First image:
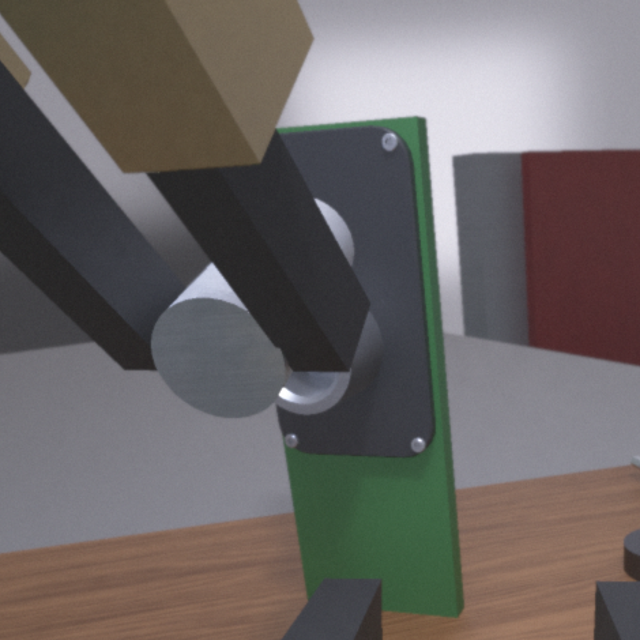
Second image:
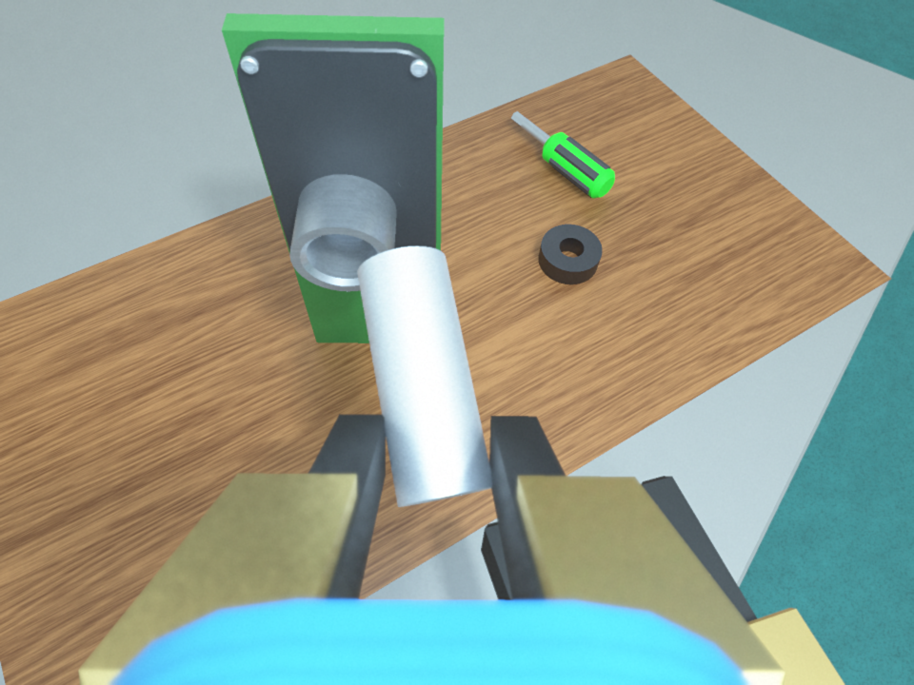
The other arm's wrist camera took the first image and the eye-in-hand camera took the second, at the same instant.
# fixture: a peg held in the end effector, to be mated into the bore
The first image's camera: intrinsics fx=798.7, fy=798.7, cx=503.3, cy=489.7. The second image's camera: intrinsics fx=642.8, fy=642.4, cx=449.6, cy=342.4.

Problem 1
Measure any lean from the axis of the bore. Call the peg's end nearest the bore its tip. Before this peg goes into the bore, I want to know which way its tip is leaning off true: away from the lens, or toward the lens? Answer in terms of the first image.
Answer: Away from the lens

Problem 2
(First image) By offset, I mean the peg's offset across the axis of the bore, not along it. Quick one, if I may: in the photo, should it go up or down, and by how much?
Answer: Down, 30.4 mm

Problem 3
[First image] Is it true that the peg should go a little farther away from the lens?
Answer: Yes

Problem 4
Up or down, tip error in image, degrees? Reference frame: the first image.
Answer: Up 18°
